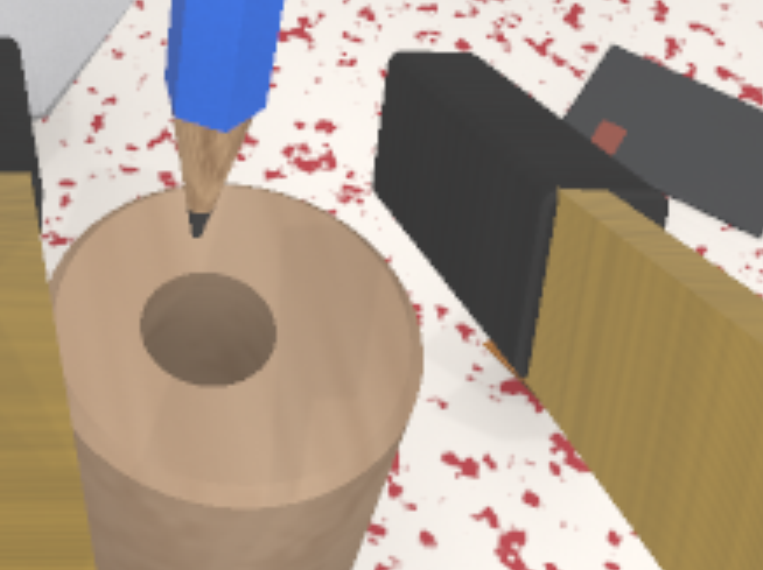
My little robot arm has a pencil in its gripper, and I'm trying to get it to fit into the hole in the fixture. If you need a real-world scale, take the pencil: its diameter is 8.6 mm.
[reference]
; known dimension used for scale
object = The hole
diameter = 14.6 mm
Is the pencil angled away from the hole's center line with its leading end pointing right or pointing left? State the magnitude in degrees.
0°

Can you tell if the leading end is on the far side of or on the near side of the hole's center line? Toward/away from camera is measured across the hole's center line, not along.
near side

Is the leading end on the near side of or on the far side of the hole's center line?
near side

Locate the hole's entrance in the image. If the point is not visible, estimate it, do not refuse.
[208, 327]

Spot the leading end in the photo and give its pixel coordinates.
[196, 234]

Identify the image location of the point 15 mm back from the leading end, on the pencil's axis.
[210, 125]

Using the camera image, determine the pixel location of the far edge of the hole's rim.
[215, 273]

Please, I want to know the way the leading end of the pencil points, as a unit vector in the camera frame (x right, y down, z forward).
[0.00, 0.63, 0.77]

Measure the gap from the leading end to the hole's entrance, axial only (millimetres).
26

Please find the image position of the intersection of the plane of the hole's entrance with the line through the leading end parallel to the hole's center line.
[176, 385]

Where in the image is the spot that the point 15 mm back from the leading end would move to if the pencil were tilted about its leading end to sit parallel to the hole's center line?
[210, 125]
